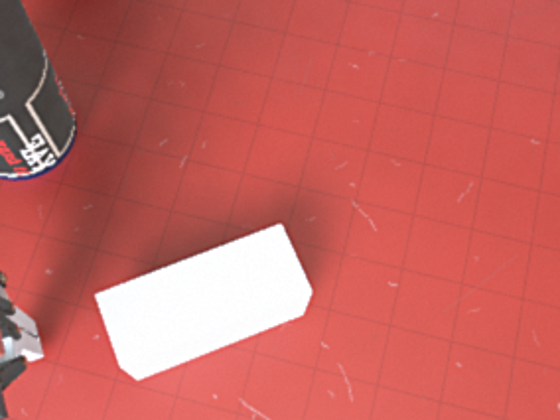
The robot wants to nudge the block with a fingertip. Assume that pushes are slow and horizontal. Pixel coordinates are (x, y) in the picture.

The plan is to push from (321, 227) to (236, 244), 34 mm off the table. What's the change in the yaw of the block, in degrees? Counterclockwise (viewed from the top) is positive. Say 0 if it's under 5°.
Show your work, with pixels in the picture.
In the picture, it goes mostly left.
The center of mass is at (206, 305). Projected to the push's height, it's at (204, 298).
The push's line passes above the center of mass.
Pushing left, above the center of mass, turns it counterclockwise.
Answer: 9
